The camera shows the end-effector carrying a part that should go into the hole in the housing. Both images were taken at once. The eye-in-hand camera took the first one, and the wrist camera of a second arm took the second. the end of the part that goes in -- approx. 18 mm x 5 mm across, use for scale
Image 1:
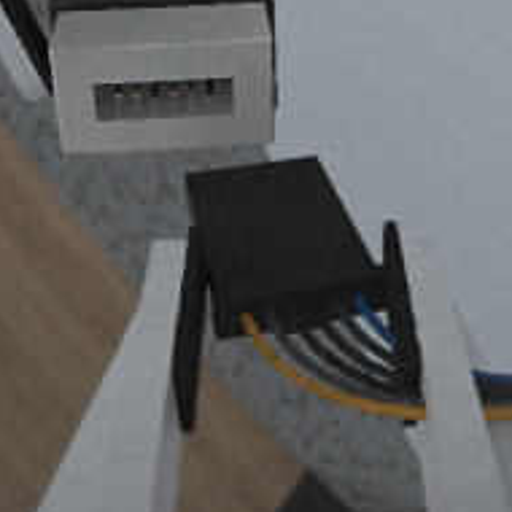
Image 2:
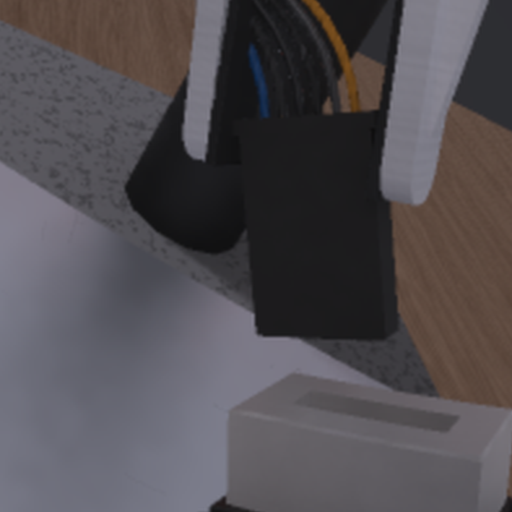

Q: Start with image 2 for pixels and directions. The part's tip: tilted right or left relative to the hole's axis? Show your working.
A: Tip at (326, 334)
20 mm back along its center line: (314, 179)
If it were straight, that would be at (335, 179)
The difference has a component of 20.4 px left
At about 7.95 px/mm, that's 20.4 / 7.95 = 2.6 mm
Its tail end leans asin(2.6 / 20) = 7° that way, so its tip points right
So: Right
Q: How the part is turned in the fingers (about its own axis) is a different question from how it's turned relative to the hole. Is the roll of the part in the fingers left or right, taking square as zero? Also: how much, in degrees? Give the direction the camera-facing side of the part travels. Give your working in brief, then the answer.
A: Across its tip, its midline runs from (265, 331) to (392, 336)
Square in the fingers, that would run from (265, 331) to (392, 336)
So it's rolled about 0°
So: 0°
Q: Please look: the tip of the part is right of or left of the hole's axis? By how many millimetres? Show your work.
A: Tip at (326, 334), hole at (375, 410)
Gap along the axis ≈ 5.1 mm
Pushed straight in, it lands at (325, 371)
Its miss has a component of 52.9 px left
Scale that way ≈ 8.18 px/mm
Offset = 52.9 / 8.18 = 6.5 mm
So: Left, 6.5 mm
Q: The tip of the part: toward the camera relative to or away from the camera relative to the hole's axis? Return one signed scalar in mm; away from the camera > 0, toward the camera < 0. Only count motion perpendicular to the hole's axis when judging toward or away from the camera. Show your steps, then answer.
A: Image 2: tip at (326, 334), hole at (375, 410)
Image 1: tip at (251, 178), hole at (164, 99)
Let g be the gap along the axis, d the offset away from image 2's camera, and s the offset to the right in image 2
s ≈ -6.5 mm
In image 2 it looks 9.4 mm out along the axis: 0.94 g + 0.35 d + 0.01 s = 9.4
In image 1 it looks 10.5 mm out along the axis: 0.49 g + 0.78 d + 0.39 s = 10.5
Solving: g = 5.0 mm, d = 13.6 mm
So: 13.6
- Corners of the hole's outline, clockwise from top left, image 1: (92, 84), (233, 77), (235, 114), (96, 121)
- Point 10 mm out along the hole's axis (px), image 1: (163, 138)
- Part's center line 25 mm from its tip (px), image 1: (296, 291)
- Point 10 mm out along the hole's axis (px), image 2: (381, 327)
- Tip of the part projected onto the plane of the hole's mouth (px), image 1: (248, 158)
